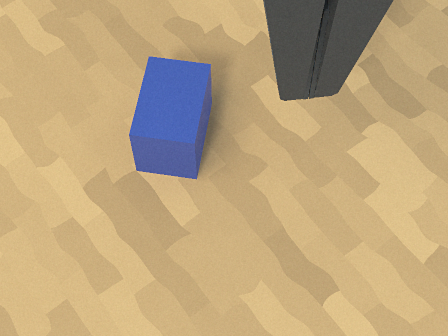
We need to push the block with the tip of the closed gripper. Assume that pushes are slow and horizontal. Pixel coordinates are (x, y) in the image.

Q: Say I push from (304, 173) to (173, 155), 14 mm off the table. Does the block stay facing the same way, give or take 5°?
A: No
